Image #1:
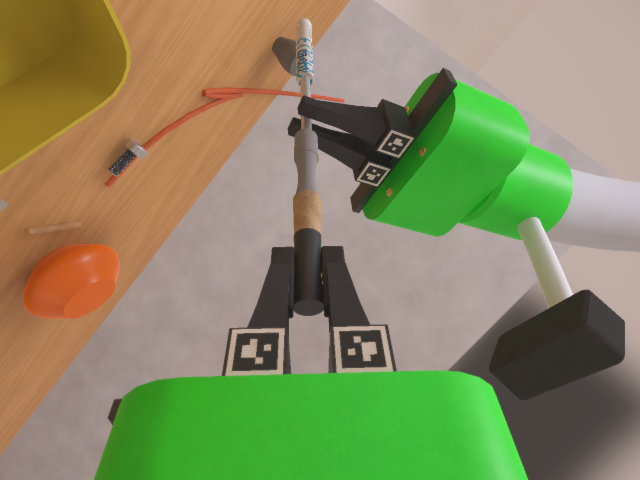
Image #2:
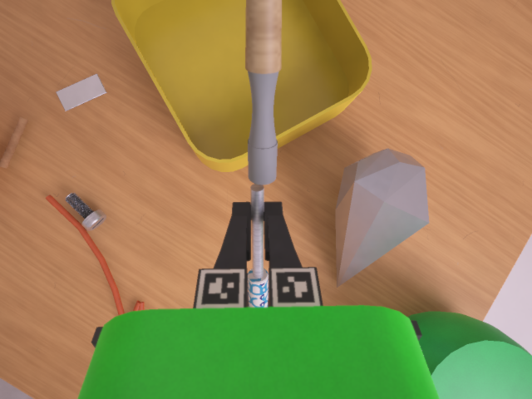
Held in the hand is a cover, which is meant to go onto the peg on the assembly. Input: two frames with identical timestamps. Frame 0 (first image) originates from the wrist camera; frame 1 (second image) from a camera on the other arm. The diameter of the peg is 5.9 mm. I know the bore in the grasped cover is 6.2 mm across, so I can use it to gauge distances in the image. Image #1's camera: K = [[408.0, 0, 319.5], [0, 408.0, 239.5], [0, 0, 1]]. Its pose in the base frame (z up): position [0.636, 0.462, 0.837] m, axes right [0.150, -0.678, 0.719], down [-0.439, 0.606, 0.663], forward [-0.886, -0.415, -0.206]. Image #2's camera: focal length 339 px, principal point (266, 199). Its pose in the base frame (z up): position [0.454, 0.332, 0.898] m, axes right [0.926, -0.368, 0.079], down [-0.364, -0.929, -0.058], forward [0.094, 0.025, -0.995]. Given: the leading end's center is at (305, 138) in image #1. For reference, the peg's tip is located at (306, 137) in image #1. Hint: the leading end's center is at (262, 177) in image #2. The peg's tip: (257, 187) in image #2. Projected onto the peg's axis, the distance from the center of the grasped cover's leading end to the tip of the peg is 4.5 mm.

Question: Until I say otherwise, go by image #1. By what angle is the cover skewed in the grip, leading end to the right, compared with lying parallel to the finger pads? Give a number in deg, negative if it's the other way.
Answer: 0.1

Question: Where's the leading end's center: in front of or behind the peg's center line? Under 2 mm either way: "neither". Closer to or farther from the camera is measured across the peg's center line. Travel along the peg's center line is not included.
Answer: In front

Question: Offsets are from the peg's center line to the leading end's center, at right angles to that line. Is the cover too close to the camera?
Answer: Yes.
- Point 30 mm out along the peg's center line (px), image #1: (307, 174)
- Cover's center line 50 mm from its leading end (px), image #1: (307, 206)
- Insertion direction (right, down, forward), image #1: [-0.04, -0.77, 0.64]
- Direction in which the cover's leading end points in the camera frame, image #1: [-0.03, -0.76, 0.65]
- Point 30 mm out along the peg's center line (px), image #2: (256, 124)
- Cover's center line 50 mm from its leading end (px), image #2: (263, 56)
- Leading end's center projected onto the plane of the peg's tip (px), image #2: (262, 185)
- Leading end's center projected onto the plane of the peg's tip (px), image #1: (305, 133)

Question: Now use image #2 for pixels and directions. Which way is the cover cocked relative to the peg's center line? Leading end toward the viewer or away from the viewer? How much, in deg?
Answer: Toward, 0.5°

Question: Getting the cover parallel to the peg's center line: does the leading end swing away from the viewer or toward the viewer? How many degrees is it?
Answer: Away, 0.5°

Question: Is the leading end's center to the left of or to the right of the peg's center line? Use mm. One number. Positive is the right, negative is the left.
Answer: 2.3
